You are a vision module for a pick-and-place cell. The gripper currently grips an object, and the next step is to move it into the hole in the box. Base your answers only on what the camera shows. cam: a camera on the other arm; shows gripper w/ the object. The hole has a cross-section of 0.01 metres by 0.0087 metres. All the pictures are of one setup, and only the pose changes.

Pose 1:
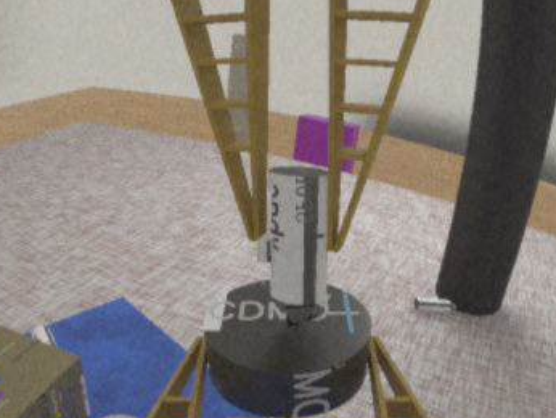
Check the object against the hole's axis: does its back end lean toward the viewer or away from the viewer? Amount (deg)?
away, 4°

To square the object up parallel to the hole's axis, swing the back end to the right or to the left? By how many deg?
0°

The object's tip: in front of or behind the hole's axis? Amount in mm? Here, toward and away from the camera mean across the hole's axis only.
in front, 3 mm
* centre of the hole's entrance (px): x=297, y=316

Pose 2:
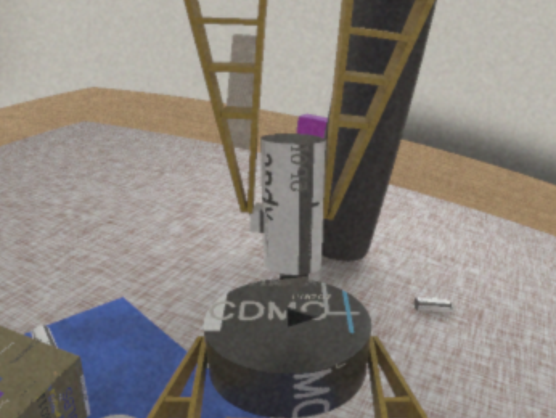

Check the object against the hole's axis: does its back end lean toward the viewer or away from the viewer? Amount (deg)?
0°

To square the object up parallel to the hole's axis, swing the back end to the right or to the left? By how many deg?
0°

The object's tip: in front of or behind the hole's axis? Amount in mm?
0 mm
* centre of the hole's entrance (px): x=297, y=316

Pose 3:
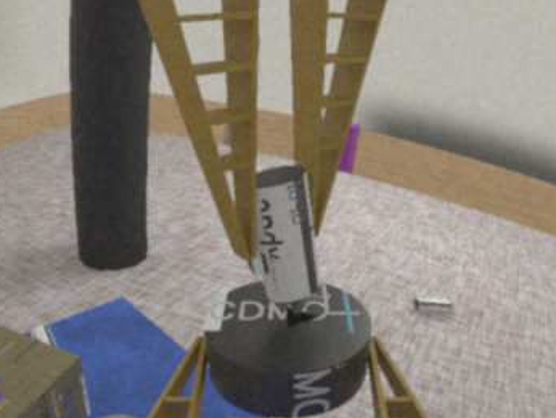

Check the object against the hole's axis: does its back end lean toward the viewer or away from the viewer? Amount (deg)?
toward, 7°

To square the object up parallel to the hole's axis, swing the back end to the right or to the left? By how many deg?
right, 8°

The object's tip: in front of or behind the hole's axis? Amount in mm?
behind, 2 mm
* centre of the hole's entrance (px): x=297, y=316

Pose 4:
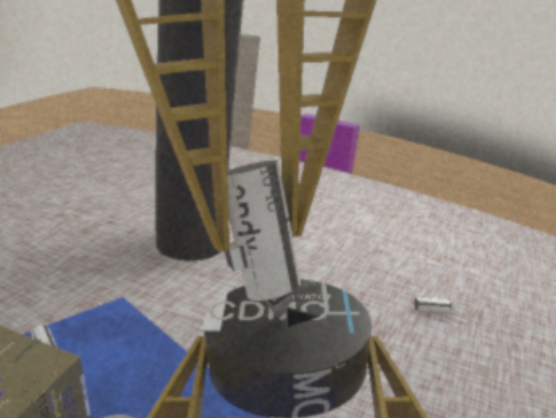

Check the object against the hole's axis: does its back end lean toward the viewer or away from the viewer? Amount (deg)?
away, 6°

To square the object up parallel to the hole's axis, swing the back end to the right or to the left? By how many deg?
right, 10°

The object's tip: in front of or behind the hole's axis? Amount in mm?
in front, 1 mm
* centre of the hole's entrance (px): x=297, y=316

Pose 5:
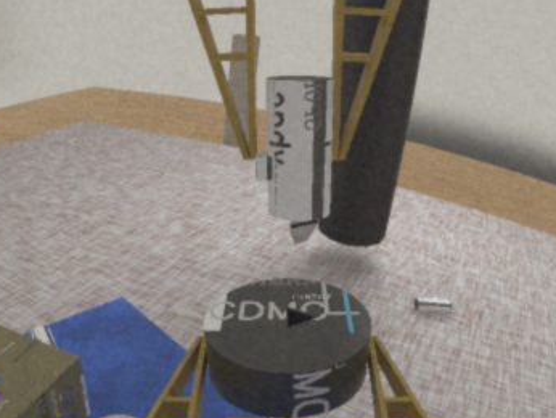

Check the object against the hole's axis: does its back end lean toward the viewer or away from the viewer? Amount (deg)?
0°

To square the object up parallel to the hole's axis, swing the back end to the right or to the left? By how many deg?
0°

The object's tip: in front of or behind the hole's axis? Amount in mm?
0 mm
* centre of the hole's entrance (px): x=297, y=316

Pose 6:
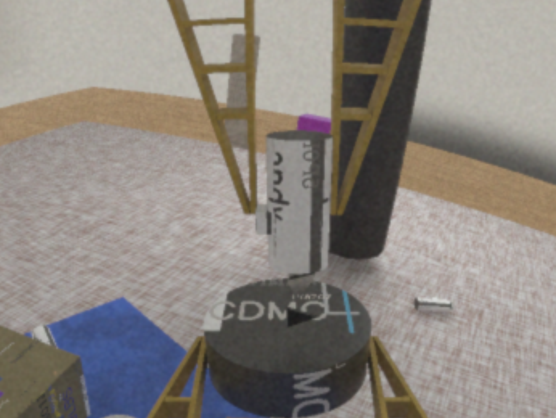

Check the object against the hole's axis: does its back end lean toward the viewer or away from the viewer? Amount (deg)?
0°

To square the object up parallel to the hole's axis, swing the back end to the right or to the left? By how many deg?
0°

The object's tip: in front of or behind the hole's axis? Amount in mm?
in front, 2 mm
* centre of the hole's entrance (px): x=297, y=316

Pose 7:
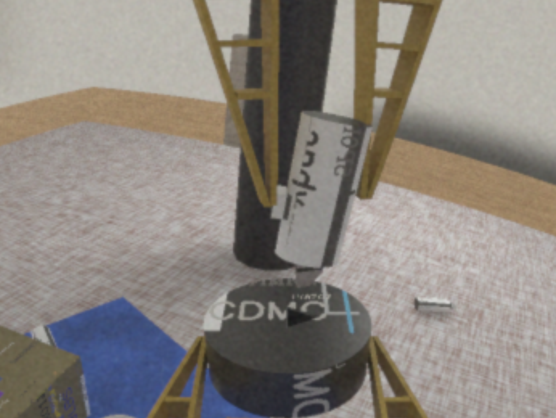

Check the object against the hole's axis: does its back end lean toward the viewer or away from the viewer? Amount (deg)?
away, 1°

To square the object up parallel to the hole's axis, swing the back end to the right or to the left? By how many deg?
left, 10°

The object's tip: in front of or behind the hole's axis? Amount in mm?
in front, 11 mm
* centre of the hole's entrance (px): x=297, y=316

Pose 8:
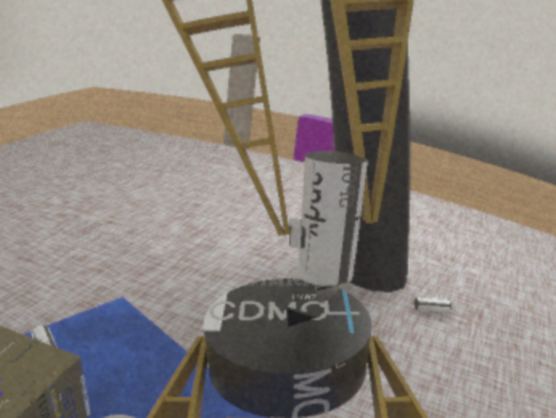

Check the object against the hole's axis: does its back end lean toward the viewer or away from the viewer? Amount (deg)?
0°

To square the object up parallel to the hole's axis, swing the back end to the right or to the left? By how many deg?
left, 3°

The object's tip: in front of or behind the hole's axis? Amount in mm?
behind, 5 mm
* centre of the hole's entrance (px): x=297, y=316
